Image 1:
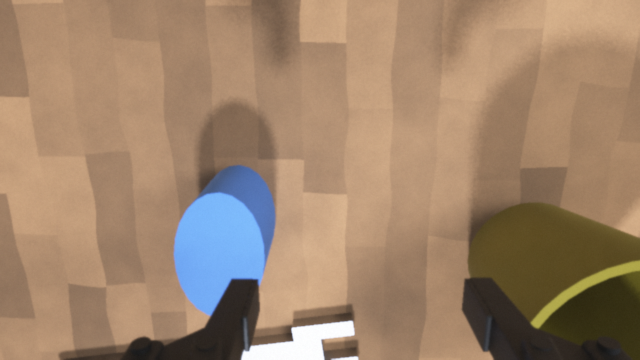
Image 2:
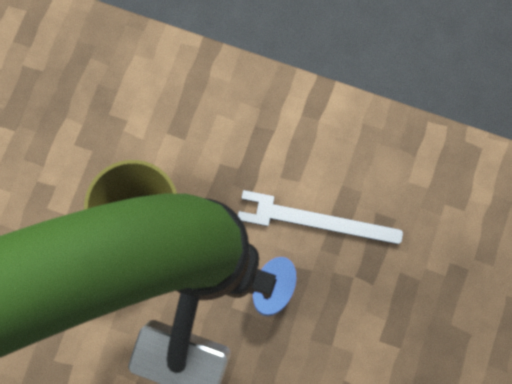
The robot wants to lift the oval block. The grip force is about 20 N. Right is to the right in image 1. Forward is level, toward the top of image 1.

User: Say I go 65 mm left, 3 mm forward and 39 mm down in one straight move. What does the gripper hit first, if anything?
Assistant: Nothing
